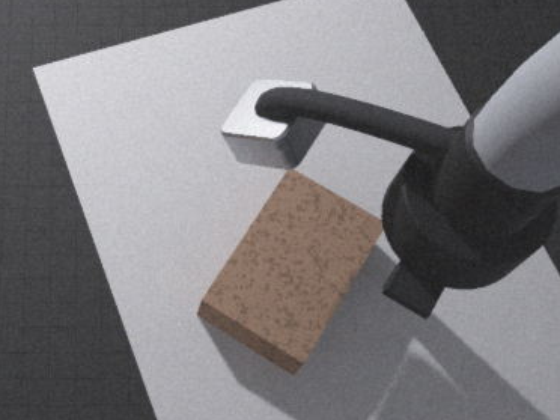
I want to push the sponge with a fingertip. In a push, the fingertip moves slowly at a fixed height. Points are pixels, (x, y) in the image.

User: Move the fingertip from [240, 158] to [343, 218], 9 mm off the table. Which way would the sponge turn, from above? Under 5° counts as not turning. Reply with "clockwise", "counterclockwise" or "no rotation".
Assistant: clockwise
